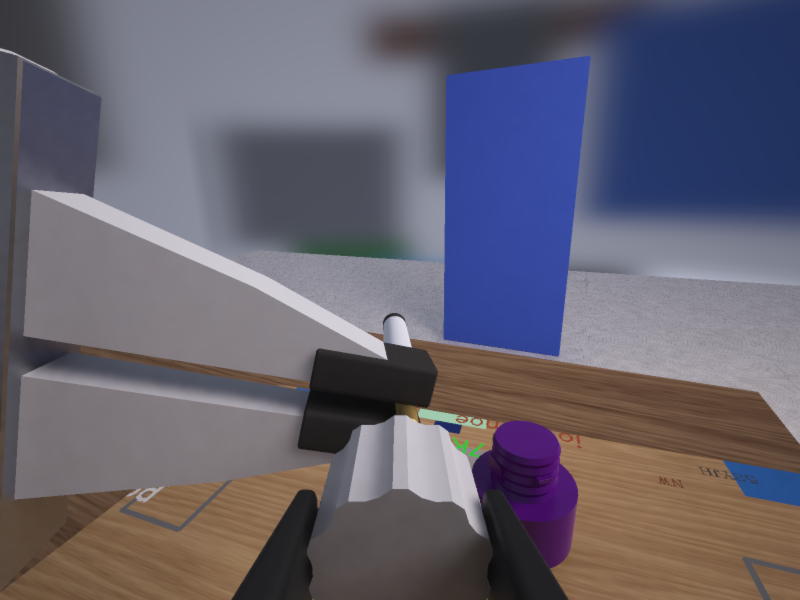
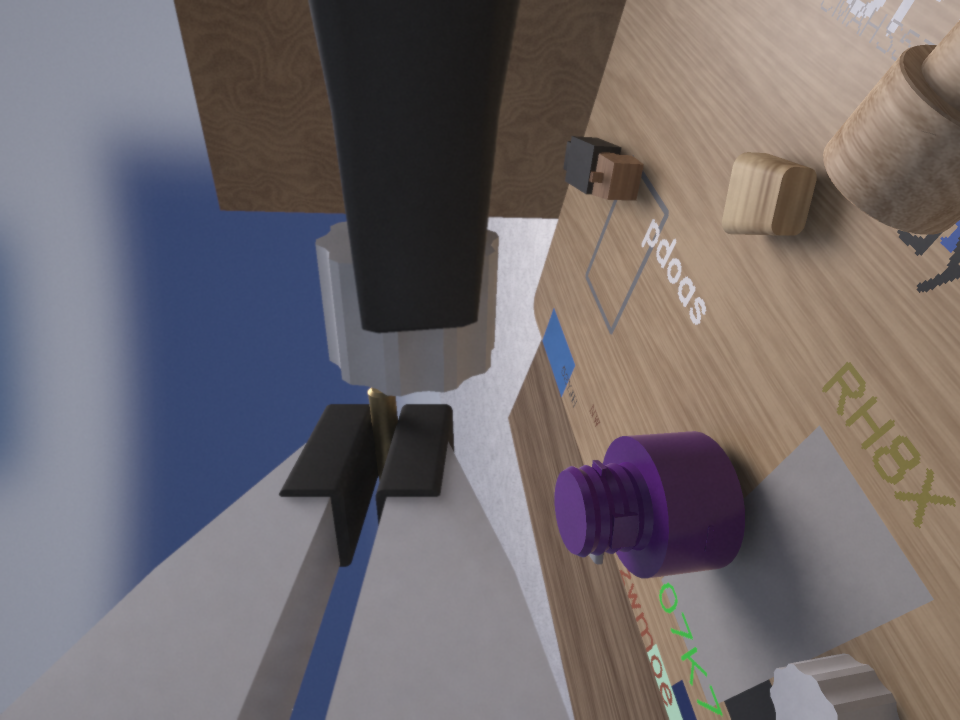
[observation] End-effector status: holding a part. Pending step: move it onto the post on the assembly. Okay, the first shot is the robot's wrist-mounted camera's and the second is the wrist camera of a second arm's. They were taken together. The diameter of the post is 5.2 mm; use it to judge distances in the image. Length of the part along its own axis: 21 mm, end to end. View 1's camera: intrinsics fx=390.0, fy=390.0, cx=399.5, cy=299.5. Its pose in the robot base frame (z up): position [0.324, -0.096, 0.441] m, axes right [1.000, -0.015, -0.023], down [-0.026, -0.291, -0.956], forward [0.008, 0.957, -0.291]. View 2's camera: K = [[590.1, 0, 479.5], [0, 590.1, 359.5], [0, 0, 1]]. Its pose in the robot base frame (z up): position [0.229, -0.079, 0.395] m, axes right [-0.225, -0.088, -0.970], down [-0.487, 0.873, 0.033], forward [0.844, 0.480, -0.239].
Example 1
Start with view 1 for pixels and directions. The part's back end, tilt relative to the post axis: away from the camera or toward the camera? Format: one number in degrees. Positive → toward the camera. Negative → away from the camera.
-2
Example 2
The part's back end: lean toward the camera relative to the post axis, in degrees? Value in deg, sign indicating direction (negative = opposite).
-2
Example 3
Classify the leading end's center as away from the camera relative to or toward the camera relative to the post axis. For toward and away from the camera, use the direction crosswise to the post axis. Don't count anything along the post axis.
Away
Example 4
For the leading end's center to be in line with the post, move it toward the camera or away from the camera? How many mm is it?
Toward, 6.3 mm
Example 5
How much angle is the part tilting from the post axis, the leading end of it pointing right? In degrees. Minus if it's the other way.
+3
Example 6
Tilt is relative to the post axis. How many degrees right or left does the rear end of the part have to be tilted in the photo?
3° right.
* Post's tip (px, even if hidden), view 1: x=408, y=430
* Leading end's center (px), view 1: x=400, y=479
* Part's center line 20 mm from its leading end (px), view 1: x=400, y=563
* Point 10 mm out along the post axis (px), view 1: x=412, y=455
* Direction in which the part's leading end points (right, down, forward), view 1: [0.00, -0.22, 0.97]
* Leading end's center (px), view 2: x=413, y=350
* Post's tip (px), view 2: x=381, y=387
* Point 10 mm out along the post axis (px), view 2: x=375, y=341
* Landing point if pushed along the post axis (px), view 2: x=416, y=390
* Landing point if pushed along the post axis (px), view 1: x=398, y=456
